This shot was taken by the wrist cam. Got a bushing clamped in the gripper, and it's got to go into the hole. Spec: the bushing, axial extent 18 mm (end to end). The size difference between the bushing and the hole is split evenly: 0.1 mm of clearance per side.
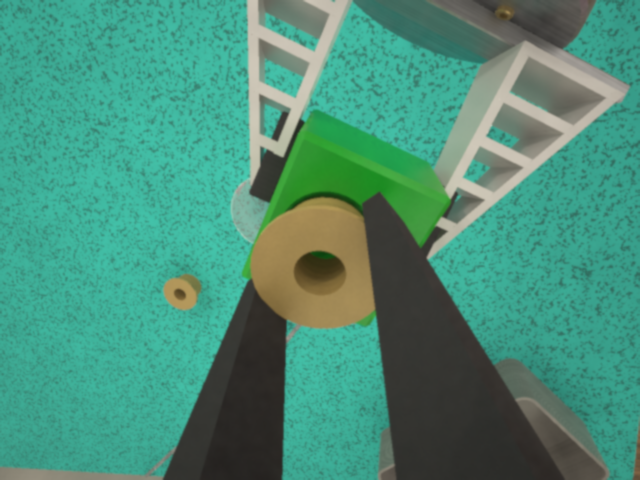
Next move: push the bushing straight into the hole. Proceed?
Yes. It's lined up and straight, so guide it straight in.

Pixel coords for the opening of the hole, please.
(325, 236)

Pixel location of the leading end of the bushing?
(325, 239)

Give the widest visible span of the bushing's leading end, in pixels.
89

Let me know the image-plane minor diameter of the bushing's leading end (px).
78

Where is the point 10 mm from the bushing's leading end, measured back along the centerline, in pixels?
(322, 256)

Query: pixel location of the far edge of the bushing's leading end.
(319, 276)

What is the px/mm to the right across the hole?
3.4

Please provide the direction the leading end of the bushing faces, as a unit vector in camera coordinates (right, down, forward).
[0.08, -0.46, 0.88]

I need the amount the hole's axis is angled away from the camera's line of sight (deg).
27

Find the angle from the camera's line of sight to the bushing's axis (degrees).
28

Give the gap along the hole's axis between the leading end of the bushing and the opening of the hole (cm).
0.2

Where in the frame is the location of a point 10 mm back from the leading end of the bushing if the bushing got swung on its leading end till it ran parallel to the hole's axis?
(322, 256)

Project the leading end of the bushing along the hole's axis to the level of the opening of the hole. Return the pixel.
(325, 236)
